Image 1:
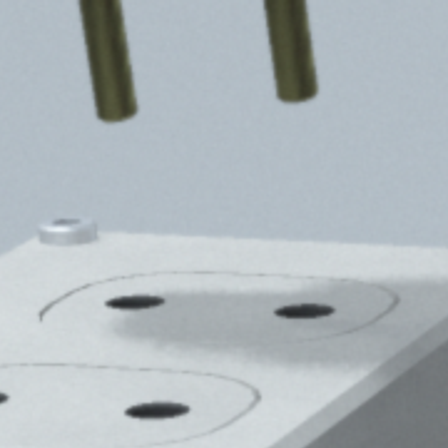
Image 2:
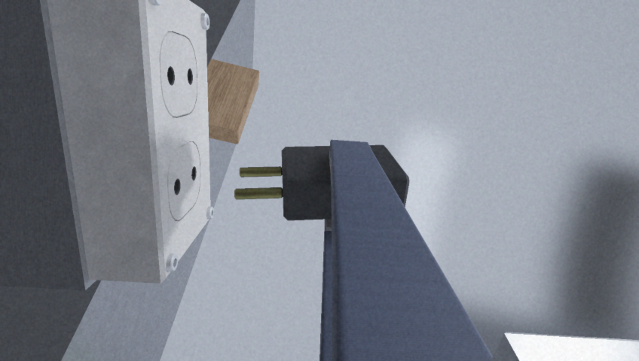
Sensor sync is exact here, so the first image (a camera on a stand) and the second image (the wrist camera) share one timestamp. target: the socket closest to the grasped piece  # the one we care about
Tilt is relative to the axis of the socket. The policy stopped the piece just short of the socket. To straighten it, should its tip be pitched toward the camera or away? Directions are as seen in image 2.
Its tip should be pitched away from the camera.
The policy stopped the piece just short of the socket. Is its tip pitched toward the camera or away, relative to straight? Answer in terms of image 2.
Its tip is pitched toward the camera.
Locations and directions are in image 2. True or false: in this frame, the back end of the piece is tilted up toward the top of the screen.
True
